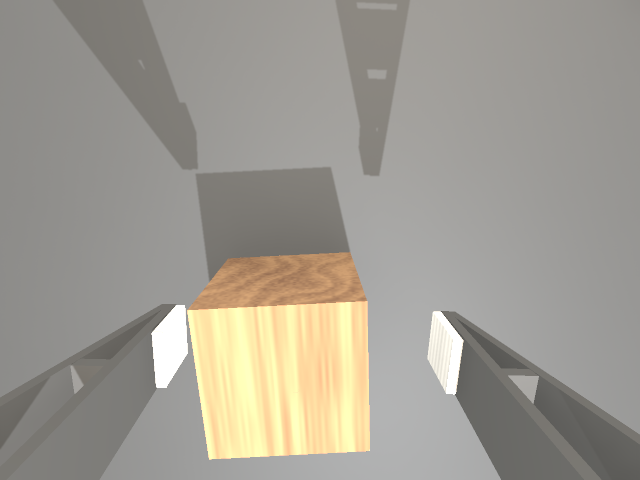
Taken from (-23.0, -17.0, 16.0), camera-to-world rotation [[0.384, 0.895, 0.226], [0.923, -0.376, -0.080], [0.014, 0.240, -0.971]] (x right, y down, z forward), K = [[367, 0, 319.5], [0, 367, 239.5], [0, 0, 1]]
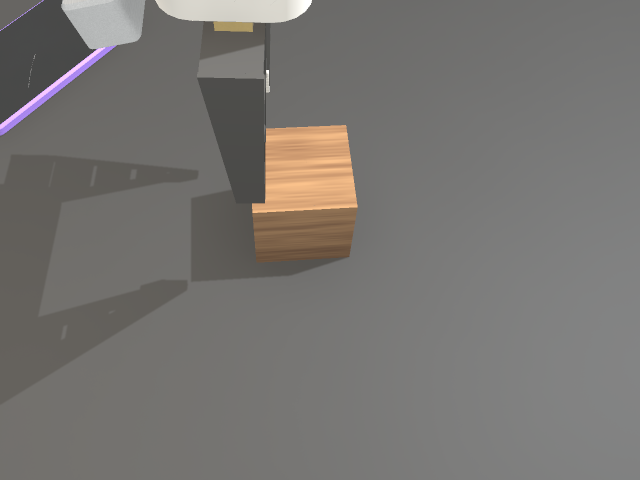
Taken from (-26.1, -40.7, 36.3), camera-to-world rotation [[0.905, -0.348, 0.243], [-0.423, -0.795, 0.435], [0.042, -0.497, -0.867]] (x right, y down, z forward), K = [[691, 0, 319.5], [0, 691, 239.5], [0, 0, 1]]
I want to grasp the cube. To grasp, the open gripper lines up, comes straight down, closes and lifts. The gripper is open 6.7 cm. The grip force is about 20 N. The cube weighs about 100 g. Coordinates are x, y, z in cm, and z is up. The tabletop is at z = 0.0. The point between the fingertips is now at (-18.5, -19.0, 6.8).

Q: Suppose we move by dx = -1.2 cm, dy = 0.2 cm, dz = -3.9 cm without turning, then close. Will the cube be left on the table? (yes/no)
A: yes
